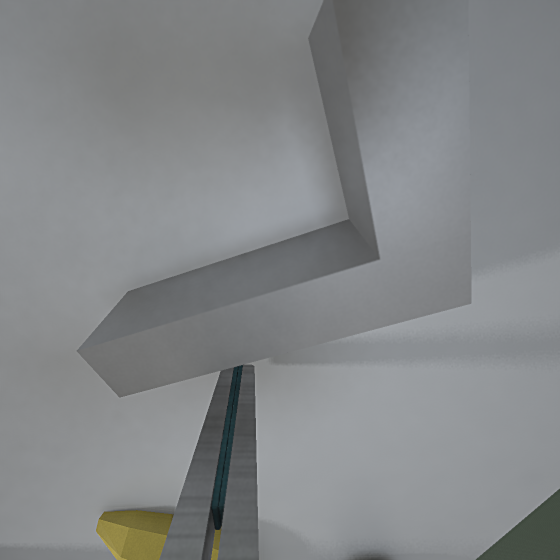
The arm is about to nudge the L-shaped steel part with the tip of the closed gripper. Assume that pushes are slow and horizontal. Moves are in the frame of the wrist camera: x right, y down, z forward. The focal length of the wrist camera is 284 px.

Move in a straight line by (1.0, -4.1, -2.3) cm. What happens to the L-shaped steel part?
It slides, and turns clockwise by about 25° (seen from above).
